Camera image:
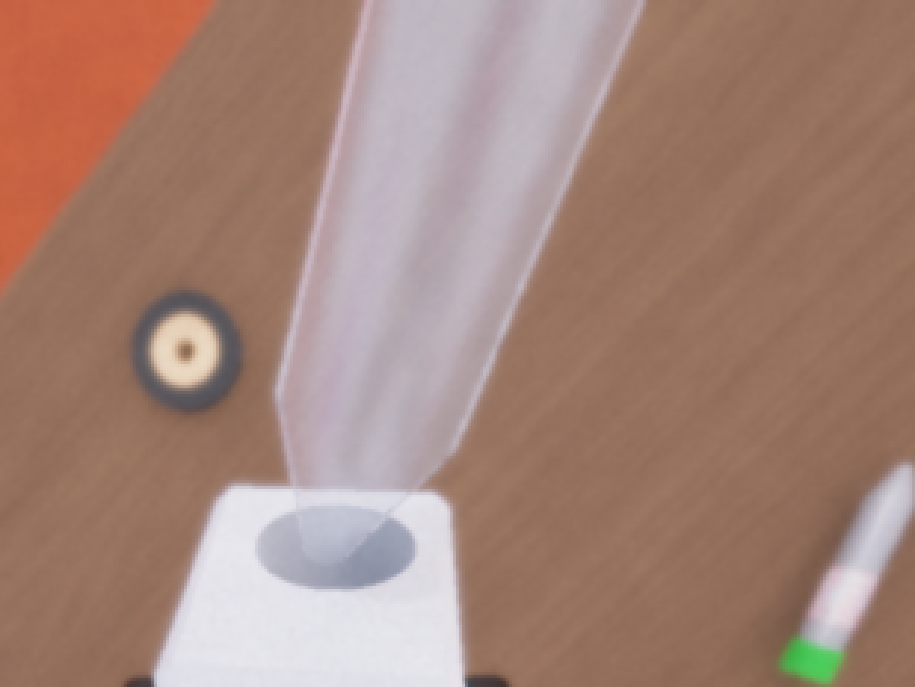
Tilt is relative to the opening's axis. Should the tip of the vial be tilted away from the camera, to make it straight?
No
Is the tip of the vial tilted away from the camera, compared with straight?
Yes
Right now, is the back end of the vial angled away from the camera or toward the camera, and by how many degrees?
Toward the camera, 2.5 degrees
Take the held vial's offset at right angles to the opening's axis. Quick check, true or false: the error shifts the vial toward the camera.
True
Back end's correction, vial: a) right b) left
b
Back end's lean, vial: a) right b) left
a
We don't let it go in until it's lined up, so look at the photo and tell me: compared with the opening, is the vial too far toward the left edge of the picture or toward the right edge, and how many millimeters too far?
Toward the left edge, 1.2 mm
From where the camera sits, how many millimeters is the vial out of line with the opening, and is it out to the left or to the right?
1.2 mm, to the left
